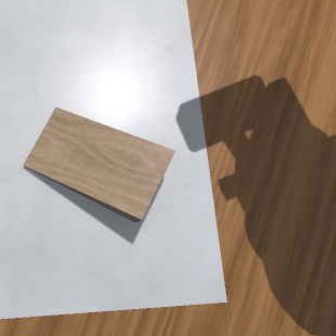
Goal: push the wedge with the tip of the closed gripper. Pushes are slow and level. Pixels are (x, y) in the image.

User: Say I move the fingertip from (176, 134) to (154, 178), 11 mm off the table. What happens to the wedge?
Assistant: It slides, and turns clockwise by about 25° (seen from above).

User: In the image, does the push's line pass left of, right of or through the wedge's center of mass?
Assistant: Right of it

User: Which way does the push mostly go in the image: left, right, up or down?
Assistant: down
